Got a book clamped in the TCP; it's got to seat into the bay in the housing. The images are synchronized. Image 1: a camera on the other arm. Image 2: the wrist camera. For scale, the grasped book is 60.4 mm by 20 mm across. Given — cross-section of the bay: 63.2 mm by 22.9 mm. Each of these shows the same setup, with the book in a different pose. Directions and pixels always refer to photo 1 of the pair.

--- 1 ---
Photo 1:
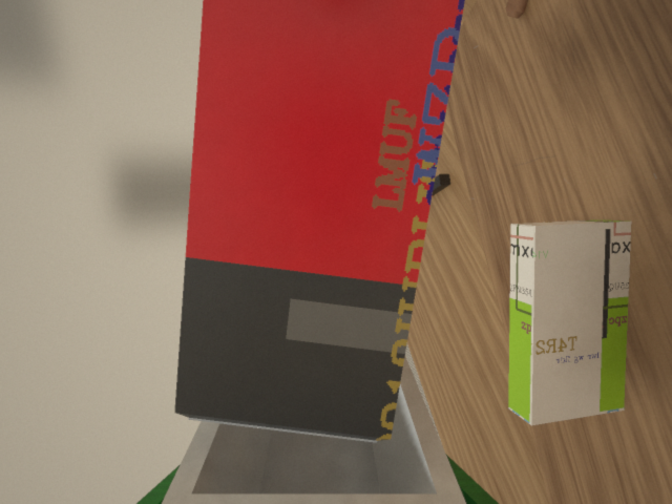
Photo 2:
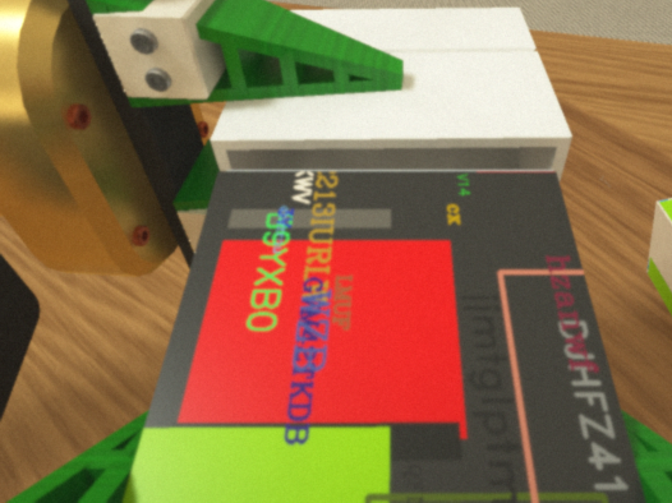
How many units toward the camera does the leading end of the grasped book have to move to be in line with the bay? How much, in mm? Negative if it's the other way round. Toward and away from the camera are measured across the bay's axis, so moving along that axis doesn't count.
-0.6

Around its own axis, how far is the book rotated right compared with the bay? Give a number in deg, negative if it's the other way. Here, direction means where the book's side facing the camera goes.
-0.9

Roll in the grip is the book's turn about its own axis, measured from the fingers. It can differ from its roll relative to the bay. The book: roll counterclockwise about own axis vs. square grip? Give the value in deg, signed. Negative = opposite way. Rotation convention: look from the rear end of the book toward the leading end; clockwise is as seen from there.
0.0

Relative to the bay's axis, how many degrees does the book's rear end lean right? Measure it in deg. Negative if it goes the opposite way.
7.1

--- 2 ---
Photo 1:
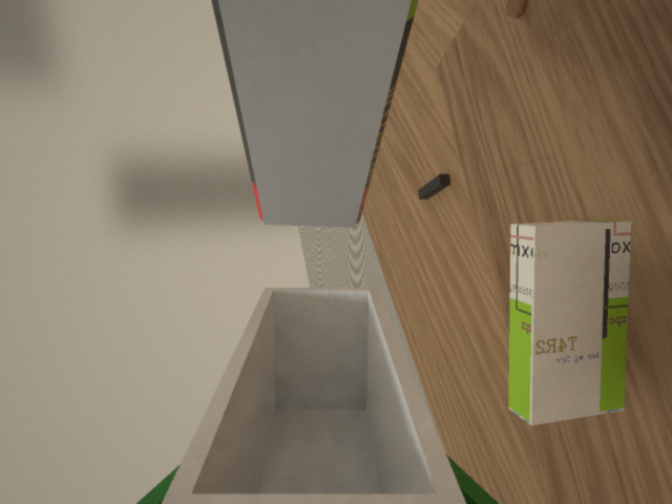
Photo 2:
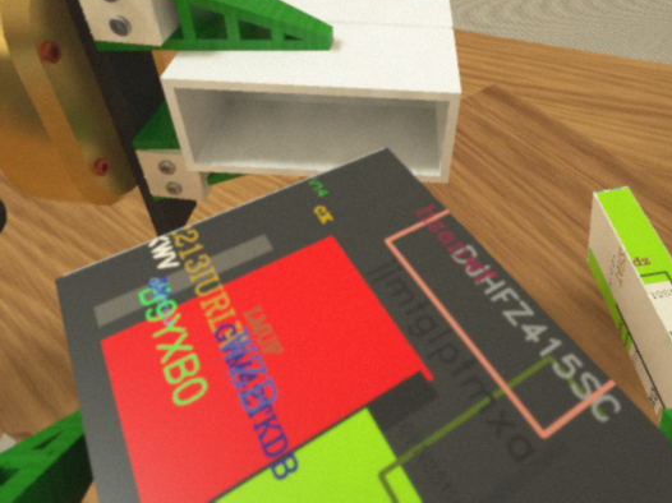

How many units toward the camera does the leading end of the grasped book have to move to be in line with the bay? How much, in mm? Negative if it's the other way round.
-7.4

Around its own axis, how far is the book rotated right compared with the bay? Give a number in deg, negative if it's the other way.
2.2

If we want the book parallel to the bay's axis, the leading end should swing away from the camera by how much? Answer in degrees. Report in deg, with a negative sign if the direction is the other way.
34.0

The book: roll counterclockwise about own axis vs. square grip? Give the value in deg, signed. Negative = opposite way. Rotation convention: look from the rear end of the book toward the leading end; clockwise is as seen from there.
-0.6

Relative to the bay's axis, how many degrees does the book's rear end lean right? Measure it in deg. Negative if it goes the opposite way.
1.5
